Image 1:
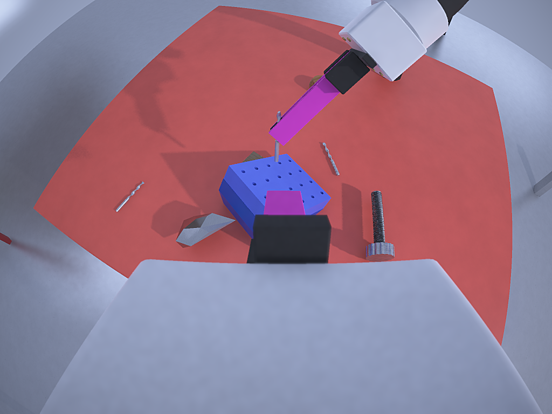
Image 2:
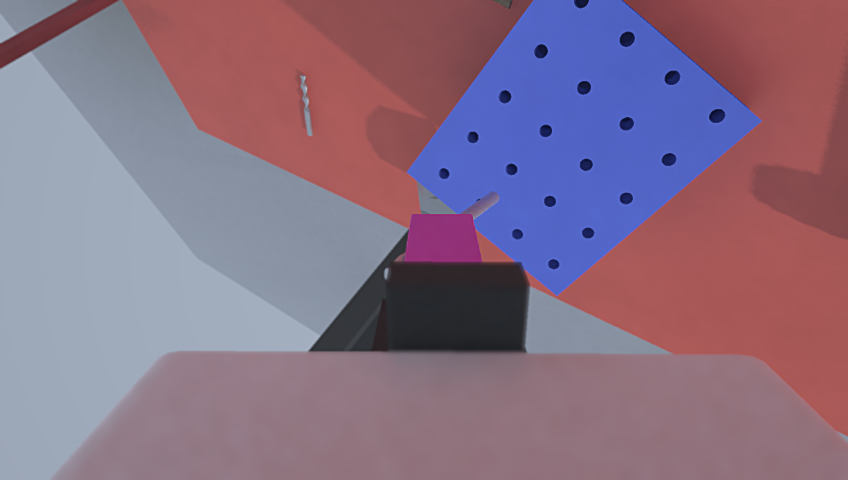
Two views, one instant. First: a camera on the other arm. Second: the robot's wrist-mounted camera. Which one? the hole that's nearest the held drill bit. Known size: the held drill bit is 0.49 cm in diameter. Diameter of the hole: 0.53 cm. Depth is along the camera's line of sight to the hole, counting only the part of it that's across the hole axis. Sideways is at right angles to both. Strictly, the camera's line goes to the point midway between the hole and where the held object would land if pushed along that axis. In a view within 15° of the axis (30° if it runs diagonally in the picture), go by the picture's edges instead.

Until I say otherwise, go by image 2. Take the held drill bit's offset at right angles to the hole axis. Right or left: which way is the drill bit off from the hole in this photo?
It's off to the left.
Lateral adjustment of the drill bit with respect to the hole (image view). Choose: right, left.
Right
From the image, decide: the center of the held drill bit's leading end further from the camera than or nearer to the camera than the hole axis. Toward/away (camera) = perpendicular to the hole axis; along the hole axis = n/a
further
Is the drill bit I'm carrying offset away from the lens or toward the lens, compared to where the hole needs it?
It's offset away from the lens.
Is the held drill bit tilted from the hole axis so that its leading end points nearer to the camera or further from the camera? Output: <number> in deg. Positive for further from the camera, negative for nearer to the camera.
-14
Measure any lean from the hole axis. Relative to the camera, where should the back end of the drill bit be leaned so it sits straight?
Toward the camera
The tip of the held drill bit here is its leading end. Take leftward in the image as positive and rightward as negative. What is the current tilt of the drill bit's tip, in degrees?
-16°
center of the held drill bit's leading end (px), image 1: (276, 161)
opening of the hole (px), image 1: (267, 180)
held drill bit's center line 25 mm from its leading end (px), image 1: (277, 142)
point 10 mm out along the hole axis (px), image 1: (270, 174)
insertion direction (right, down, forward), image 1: [-0.40, 0.66, 0.63]
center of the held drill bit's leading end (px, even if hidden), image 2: (494, 196)
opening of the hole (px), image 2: (511, 169)
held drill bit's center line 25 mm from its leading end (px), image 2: (457, 223)
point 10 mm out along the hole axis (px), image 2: (507, 176)
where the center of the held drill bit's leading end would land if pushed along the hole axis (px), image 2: (507, 172)
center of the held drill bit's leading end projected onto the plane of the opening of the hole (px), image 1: (265, 180)
